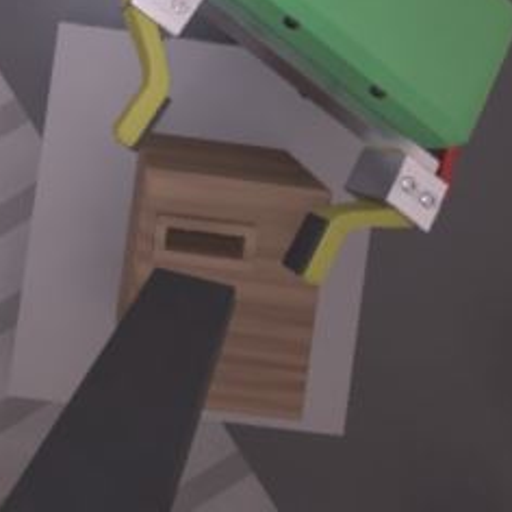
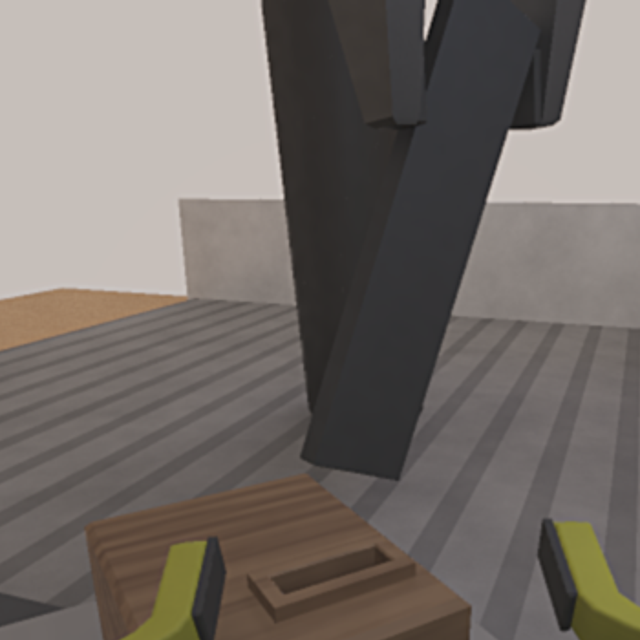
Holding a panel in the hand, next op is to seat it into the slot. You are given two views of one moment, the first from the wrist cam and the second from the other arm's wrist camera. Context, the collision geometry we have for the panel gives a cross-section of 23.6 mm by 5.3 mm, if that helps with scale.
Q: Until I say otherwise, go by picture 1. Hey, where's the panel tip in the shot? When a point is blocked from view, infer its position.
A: (194, 285)
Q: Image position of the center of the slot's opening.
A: (205, 244)
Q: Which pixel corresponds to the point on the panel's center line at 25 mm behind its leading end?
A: (167, 342)
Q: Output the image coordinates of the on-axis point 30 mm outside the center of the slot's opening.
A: (223, 299)
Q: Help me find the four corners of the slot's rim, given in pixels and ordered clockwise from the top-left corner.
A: (167, 227), (245, 237), (242, 260), (164, 250)
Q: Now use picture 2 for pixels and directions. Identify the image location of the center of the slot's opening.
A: (332, 567)
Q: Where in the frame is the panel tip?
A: (350, 470)
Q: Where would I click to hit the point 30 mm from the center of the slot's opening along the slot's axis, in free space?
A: (329, 436)
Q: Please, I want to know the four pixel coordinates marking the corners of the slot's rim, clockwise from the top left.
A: (269, 575), (374, 544), (392, 559), (284, 593)
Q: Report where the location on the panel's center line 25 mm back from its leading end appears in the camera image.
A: (386, 356)
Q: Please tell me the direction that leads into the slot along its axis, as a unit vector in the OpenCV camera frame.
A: [0.00, 0.93, 0.36]
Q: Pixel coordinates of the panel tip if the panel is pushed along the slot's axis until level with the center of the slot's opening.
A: (351, 554)
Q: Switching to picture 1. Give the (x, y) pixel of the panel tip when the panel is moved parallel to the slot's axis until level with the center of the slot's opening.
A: (185, 249)
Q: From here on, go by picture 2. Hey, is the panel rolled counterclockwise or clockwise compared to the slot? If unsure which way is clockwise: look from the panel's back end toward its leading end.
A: counterclockwise
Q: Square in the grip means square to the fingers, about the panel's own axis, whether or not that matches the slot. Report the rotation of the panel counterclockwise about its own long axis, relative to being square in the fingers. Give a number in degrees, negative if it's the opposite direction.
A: -3
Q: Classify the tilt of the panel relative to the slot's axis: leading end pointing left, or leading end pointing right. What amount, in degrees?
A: 18° left
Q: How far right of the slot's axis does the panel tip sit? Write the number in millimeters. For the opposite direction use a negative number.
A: +4
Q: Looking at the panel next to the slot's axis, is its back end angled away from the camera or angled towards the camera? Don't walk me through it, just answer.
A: away
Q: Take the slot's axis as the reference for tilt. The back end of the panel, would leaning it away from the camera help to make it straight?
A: No
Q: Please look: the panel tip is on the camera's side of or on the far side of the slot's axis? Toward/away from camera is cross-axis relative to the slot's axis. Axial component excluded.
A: far side
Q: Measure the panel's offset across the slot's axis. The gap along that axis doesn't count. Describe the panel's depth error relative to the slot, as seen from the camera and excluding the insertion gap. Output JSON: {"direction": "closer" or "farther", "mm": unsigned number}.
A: {"direction": "farther", "mm": 5}
